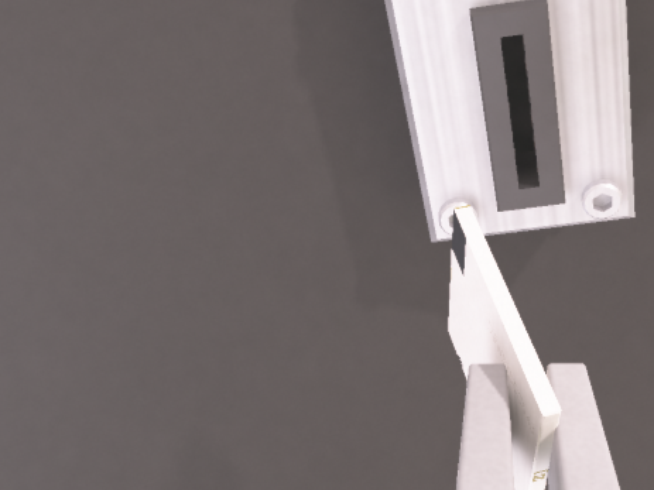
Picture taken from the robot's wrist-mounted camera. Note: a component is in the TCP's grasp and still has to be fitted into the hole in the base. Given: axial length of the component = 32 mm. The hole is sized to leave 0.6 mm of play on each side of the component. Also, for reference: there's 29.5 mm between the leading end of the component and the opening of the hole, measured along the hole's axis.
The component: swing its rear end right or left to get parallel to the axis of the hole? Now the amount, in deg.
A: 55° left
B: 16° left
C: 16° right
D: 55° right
B
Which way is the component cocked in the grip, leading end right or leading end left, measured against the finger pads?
left
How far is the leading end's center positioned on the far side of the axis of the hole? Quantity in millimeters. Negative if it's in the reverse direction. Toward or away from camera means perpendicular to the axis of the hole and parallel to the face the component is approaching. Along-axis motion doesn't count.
8
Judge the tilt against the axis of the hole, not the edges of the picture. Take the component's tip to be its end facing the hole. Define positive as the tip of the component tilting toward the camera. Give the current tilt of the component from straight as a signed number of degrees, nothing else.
15
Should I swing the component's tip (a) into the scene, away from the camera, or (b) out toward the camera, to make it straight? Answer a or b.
a
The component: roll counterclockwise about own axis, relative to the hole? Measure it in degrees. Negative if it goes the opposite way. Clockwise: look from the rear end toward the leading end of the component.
-8
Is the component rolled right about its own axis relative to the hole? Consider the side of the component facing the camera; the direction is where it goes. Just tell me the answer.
yes
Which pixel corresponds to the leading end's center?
(457, 270)
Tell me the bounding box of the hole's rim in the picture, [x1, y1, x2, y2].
[500, 34, 539, 189]
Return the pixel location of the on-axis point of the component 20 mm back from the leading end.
(506, 389)
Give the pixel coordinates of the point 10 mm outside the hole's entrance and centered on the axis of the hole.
(524, 145)
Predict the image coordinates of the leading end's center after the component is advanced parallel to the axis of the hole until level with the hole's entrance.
(457, 166)
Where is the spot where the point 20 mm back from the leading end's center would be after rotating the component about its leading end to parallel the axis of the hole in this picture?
(457, 367)
